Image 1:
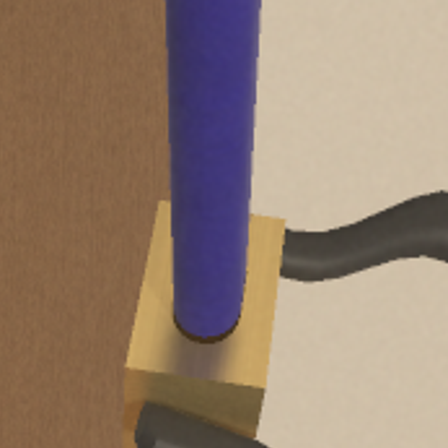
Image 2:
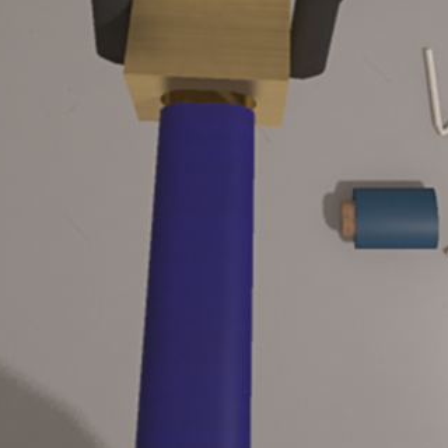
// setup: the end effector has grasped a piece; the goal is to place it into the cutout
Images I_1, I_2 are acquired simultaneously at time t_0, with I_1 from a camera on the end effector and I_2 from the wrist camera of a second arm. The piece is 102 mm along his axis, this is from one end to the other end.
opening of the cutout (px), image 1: (209,289)
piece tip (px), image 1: (210,282)
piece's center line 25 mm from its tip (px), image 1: (212,195)
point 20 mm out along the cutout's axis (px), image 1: (218,219)
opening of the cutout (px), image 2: (208,102)
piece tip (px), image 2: (207,113)
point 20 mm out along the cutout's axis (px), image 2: (200,216)
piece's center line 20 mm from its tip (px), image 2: (202,230)
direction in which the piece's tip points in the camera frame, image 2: [0.01, -0.91, 0.41]
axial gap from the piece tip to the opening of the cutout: 2.1 mm
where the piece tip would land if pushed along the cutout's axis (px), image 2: (208,102)
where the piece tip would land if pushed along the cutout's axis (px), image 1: (209,289)
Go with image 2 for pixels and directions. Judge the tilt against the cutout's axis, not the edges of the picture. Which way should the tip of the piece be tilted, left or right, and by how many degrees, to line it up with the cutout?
Right, 2 degrees
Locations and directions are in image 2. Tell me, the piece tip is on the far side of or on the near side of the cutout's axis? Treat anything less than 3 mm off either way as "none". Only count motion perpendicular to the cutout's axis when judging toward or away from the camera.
none
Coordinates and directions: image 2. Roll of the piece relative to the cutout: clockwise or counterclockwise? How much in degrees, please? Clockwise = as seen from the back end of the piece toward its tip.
0°
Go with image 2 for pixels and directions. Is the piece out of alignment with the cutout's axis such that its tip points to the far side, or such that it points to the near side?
near side
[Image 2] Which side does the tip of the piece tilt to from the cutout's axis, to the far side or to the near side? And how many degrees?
3° to the near side
